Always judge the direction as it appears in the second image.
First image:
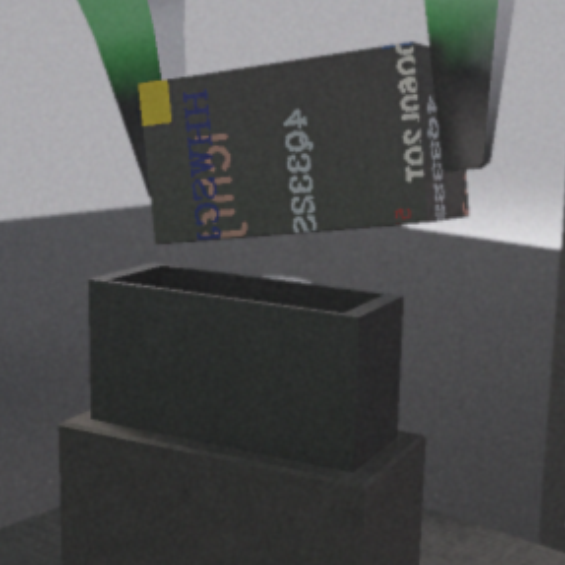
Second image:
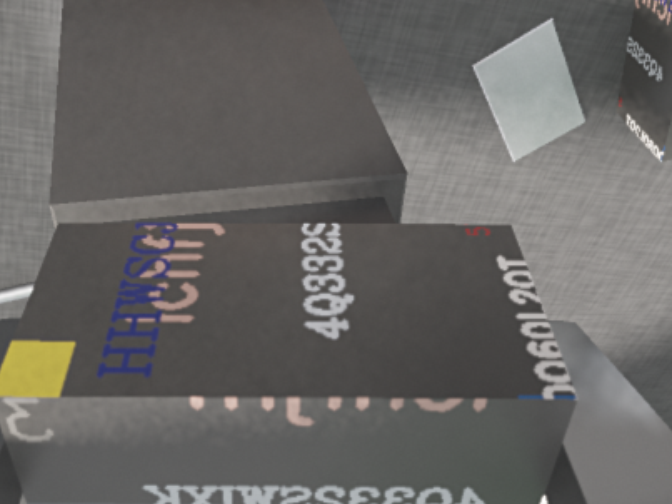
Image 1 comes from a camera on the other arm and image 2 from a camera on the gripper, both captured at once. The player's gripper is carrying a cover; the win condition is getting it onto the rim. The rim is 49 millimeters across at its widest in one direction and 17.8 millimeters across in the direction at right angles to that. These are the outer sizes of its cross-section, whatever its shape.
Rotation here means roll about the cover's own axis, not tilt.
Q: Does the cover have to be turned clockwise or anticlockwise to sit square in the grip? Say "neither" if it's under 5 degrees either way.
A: neither
